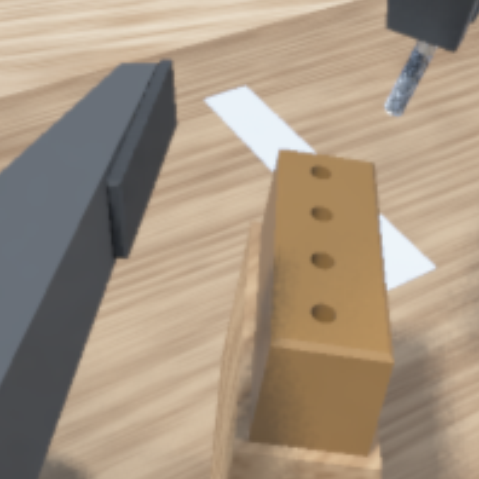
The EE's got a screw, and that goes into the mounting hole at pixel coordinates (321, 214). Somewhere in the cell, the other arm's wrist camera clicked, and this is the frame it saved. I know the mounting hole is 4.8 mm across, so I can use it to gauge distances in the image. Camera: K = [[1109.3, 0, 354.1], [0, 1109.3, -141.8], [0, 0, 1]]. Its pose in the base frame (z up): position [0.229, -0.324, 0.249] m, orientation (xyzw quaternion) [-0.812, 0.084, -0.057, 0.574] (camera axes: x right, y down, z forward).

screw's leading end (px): [393, 110]
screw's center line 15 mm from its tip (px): [424, 49]
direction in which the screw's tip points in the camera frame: [-0.39, 0.85, 0.35]
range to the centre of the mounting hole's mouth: 23.9 cm
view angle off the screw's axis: 58.9°

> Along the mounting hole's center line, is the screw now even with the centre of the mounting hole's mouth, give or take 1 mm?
no
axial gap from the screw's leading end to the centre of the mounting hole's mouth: 28.2 mm
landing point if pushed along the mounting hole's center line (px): [362, 228]
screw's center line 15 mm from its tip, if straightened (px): [410, 43]

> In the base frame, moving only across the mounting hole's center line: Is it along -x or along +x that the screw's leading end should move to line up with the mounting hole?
-x

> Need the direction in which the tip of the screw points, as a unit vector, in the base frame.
[-0.37, 0.12, -0.92]

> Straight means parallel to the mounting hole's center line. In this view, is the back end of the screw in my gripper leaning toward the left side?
No

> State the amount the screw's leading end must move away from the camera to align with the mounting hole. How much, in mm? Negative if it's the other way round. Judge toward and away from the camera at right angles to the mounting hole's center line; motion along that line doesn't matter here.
1.1

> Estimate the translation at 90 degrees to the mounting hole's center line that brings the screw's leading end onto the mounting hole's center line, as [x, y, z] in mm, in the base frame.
[-7.7, 4.0, 1.8]

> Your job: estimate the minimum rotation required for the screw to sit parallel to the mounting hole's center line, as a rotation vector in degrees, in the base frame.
[-5, -10, 1]

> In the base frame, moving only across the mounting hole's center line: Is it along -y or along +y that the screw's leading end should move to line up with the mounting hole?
+y
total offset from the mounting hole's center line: 8.9 mm
